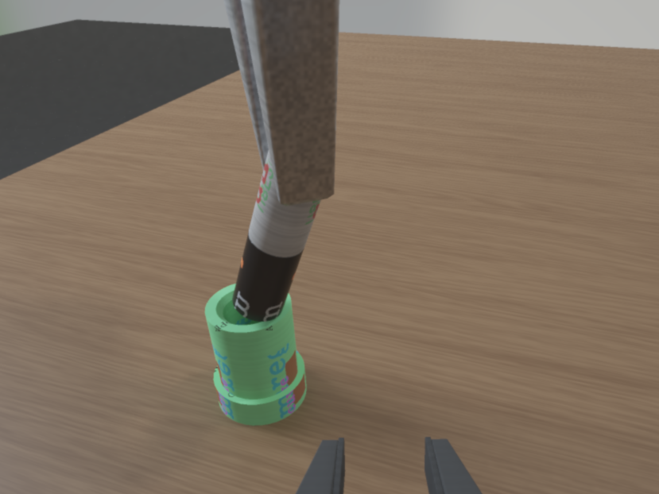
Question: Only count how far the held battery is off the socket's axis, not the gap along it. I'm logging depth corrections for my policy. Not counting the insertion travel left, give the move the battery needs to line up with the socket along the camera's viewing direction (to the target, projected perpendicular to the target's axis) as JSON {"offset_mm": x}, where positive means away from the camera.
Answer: {"offset_mm": 3.2}
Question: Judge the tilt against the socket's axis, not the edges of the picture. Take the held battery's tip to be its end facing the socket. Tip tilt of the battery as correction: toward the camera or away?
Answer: As correction, the tip should be tilted 13.2° toward the camera.
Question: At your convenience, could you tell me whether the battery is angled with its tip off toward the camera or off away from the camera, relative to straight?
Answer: Away
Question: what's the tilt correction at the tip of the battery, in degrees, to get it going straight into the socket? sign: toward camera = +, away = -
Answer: +13.2°
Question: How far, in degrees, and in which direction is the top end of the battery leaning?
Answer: 16.7° to the right
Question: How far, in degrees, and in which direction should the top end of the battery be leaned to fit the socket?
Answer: 16.7° to the left
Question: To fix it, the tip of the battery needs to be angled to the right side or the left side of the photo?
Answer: It needs to be angled to the right side.
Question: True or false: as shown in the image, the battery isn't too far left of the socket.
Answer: True
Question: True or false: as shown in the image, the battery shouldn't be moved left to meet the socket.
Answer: False
